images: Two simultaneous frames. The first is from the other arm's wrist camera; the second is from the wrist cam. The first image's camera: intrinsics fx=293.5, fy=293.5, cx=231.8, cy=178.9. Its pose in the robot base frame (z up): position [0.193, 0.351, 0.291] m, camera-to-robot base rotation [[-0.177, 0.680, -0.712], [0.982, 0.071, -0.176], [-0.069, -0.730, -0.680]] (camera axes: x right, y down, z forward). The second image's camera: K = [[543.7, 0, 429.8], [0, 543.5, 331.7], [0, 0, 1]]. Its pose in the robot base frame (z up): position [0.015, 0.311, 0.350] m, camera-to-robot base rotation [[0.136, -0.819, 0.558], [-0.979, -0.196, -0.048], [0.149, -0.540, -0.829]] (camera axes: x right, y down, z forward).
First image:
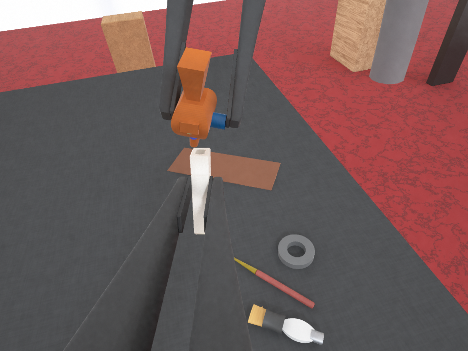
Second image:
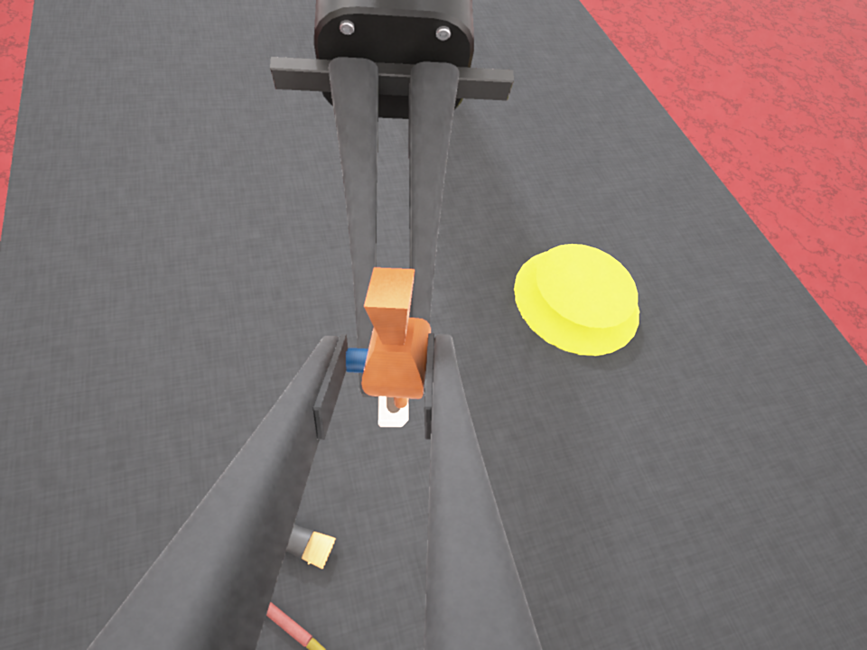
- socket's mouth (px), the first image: x=200, y=151
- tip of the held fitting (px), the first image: x=195, y=141
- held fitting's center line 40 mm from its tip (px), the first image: x=194, y=64
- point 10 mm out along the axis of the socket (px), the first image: x=199, y=130
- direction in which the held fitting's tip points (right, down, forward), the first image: [-0.10, 0.60, 0.80]
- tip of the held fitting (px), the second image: x=402, y=396
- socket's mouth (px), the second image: x=393, y=398
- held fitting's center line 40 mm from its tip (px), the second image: x=390, y=294
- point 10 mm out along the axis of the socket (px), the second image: x=394, y=394
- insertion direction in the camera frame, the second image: [-0.09, 0.21, 0.97]
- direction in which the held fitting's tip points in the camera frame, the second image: [0.03, 0.68, 0.73]
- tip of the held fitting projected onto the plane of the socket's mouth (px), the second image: x=401, y=398
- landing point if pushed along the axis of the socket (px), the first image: x=195, y=151

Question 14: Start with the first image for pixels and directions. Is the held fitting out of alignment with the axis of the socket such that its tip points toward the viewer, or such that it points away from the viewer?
away

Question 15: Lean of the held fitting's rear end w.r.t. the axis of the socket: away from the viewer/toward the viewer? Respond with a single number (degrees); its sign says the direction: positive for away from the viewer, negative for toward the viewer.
-31

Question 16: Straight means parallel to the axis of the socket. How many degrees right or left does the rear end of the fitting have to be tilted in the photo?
2° left.

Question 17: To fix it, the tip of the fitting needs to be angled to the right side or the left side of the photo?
It needs to be angled to the right side.

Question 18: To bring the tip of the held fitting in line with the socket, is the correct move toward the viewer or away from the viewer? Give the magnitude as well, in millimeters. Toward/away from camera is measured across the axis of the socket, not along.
0 mm

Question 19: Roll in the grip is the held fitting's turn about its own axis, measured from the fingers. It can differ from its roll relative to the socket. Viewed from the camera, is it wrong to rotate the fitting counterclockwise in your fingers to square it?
No

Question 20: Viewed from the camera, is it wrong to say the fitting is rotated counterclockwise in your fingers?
Yes
